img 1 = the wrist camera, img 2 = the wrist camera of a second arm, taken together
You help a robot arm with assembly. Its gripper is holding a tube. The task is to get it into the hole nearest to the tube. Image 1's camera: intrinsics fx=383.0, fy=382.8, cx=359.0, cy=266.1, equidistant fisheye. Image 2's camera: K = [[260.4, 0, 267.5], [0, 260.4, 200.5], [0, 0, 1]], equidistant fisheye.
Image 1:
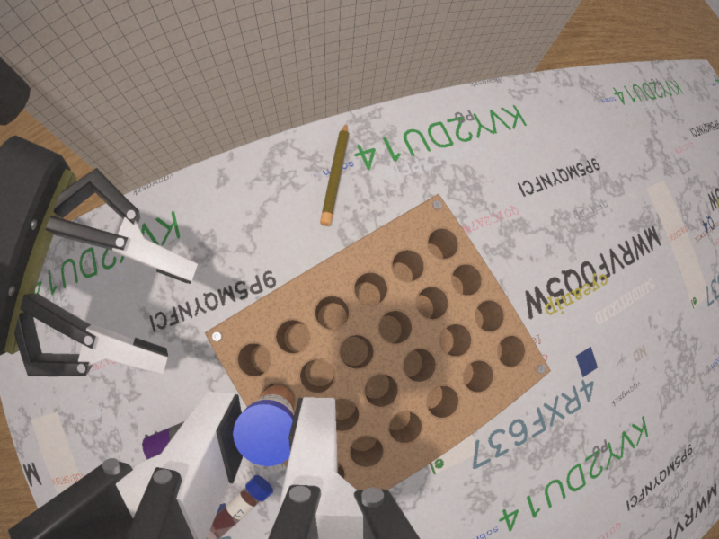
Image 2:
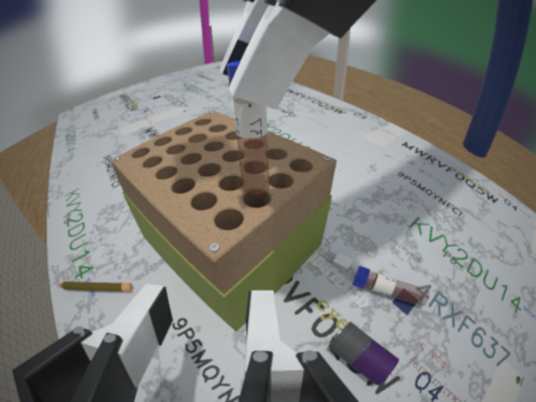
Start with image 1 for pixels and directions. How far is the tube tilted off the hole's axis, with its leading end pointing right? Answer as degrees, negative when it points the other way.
-6

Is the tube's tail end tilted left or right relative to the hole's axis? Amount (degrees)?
6° right
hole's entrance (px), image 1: [277, 399]
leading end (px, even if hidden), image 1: [277, 401]
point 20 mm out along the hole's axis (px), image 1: [270, 405]
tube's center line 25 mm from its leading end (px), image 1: [274, 410]
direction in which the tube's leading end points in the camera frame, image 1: [-0.16, 0.20, 0.97]
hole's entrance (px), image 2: [256, 197]
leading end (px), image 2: [256, 188]
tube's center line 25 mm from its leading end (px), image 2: [253, 149]
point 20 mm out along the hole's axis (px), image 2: [255, 170]
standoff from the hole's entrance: 7 mm
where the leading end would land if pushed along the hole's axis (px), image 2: [256, 196]
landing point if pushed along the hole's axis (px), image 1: [279, 399]

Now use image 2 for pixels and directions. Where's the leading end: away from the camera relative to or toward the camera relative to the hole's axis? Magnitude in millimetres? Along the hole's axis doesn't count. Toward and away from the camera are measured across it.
1 mm away

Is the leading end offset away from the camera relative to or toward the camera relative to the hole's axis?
away

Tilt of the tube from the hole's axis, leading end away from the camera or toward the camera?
toward

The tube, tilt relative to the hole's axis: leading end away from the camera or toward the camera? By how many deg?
5° toward
